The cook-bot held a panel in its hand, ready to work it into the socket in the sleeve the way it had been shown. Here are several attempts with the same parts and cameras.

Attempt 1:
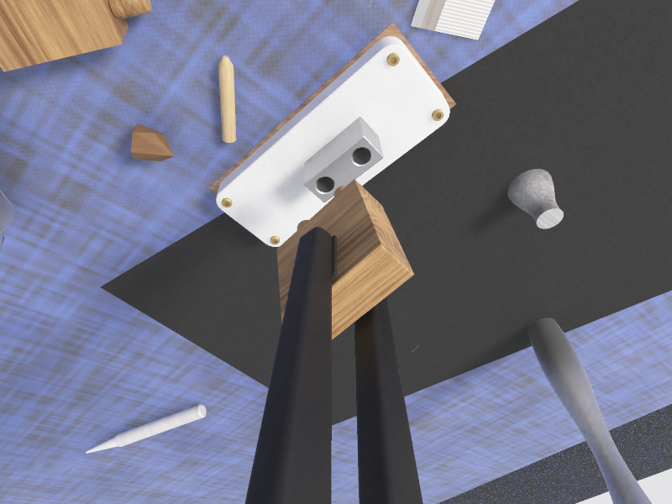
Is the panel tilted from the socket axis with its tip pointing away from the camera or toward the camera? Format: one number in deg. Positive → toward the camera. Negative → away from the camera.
-7

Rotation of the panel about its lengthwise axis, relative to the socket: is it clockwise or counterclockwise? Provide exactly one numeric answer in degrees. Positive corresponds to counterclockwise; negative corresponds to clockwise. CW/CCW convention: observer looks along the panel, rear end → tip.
1

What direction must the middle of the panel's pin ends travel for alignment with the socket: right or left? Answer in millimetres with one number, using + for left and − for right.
-8.1

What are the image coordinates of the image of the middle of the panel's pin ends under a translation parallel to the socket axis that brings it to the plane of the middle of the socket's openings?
[323, 182]

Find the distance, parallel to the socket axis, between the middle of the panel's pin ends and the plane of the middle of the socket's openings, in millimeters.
20.1 mm

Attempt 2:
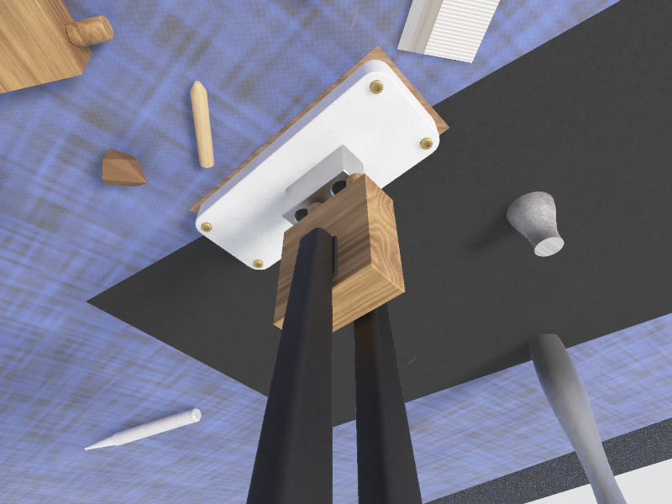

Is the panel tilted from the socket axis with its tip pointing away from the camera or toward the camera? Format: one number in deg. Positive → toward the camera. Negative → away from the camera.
0

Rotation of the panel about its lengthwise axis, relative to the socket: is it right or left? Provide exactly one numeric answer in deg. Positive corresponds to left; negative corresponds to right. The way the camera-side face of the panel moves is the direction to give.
0

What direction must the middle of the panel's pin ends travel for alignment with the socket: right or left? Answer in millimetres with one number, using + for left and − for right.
5.0

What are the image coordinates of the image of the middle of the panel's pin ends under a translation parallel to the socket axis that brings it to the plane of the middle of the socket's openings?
[336, 192]

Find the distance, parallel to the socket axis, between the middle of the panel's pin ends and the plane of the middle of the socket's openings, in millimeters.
1.5 mm

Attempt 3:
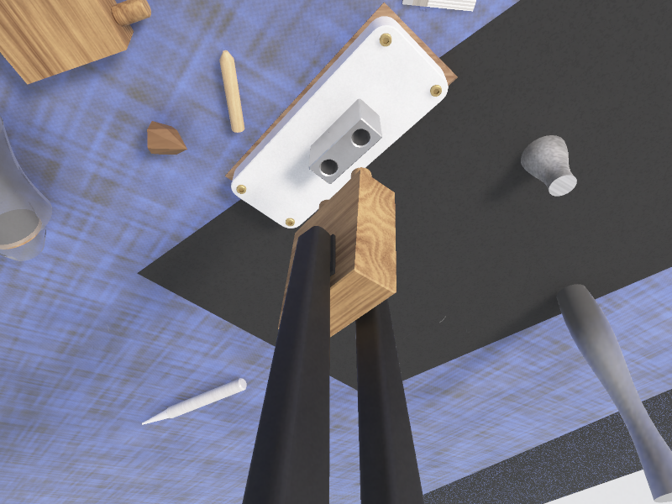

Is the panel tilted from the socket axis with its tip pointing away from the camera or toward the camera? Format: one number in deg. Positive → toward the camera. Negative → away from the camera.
4

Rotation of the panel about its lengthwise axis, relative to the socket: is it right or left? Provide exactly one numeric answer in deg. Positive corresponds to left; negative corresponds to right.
5

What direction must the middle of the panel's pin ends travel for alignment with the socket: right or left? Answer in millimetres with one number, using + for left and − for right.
-0.4

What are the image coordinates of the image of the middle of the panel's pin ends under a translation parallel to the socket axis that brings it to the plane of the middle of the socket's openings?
[343, 146]

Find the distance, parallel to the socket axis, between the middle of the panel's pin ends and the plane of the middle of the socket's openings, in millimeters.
30.0 mm

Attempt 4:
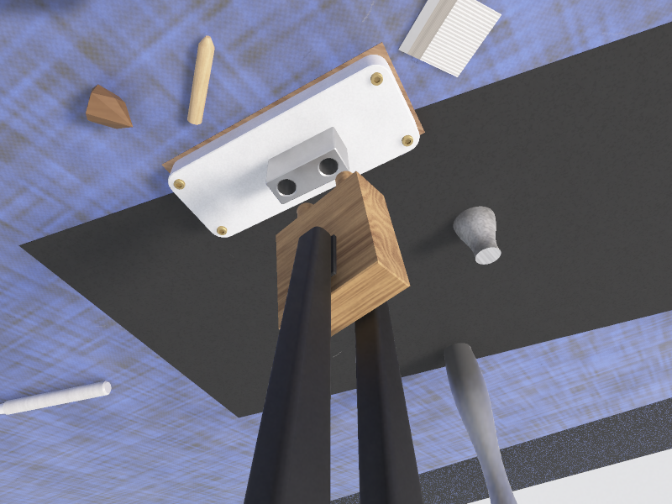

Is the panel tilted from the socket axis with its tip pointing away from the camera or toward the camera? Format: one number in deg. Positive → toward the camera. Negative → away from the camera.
2

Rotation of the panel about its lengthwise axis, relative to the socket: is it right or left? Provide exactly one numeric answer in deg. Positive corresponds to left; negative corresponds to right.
14

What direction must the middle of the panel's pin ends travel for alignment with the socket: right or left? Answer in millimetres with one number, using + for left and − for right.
6.7

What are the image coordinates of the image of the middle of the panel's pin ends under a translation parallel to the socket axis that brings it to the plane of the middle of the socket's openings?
[324, 169]

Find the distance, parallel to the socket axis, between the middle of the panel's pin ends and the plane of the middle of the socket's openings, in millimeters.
17.0 mm

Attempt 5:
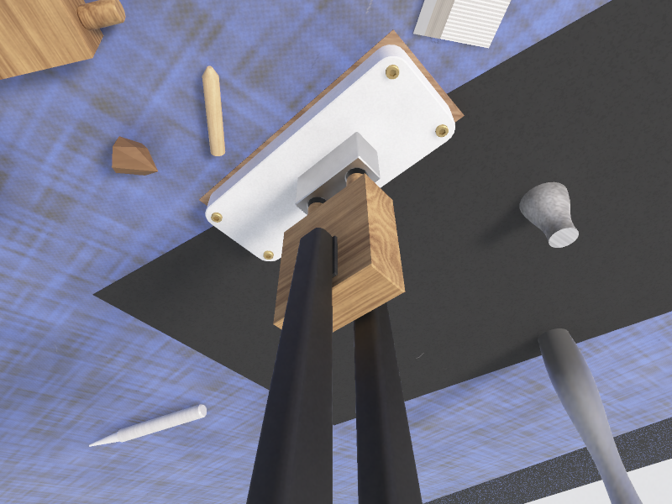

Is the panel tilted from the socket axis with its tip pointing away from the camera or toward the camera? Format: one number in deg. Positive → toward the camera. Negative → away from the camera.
0

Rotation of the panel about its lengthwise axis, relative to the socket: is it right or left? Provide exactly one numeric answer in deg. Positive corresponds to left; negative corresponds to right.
0

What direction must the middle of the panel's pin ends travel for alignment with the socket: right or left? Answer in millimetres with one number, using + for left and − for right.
0.0

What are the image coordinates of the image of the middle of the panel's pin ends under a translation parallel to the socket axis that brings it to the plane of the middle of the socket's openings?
[336, 192]

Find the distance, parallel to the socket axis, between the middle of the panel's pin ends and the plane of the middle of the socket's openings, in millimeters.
1.9 mm

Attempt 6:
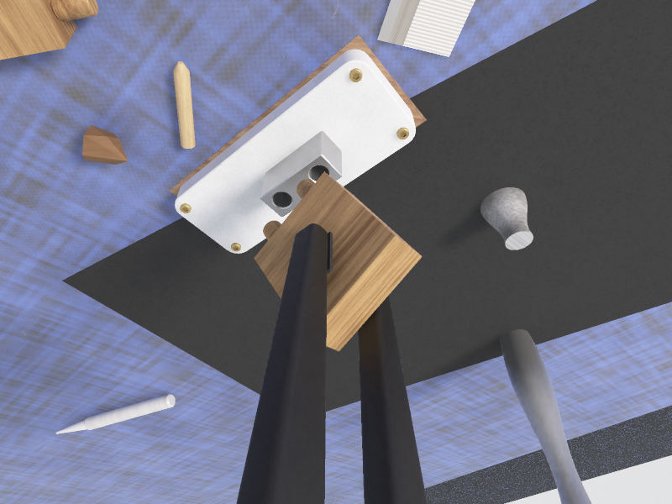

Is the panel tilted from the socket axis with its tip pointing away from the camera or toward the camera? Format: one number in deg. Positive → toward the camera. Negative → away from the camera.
-10

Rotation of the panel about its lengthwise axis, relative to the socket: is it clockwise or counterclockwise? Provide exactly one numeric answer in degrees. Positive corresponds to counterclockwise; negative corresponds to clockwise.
3

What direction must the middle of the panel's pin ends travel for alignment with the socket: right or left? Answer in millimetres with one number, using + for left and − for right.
-3.7

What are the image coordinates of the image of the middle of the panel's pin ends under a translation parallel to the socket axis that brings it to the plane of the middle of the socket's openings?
[291, 184]

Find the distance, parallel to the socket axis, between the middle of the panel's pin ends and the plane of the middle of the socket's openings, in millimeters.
14.5 mm

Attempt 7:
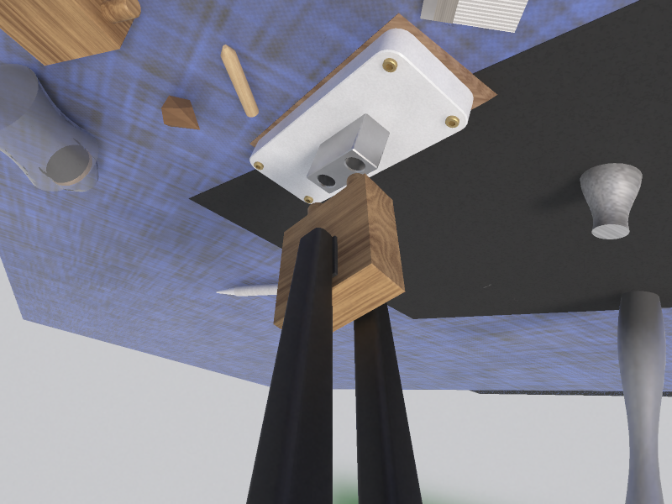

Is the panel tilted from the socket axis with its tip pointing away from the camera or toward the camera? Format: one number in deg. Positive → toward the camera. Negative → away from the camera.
-24

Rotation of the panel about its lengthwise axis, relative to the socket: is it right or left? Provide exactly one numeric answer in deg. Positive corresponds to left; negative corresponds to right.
-8

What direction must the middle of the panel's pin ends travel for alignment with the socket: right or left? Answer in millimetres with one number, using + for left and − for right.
1.8

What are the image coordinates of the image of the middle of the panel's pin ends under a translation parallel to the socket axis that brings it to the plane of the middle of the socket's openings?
[346, 170]

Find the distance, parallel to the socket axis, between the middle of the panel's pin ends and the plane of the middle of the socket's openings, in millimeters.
11.7 mm

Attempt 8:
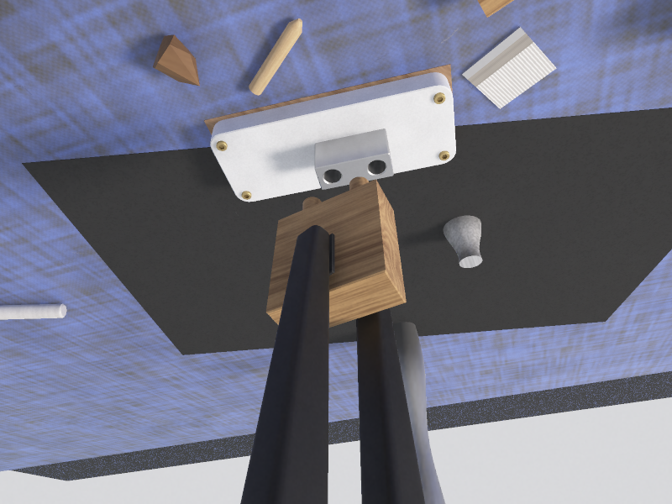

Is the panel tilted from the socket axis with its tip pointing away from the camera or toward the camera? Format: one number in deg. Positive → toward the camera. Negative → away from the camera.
-6

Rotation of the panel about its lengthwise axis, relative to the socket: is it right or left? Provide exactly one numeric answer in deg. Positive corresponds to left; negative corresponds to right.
14

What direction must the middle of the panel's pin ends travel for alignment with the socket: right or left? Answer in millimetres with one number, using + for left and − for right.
-7.9

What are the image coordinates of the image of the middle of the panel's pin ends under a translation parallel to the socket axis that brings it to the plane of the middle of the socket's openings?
[333, 148]

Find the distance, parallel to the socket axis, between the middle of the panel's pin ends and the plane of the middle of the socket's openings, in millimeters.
27.3 mm
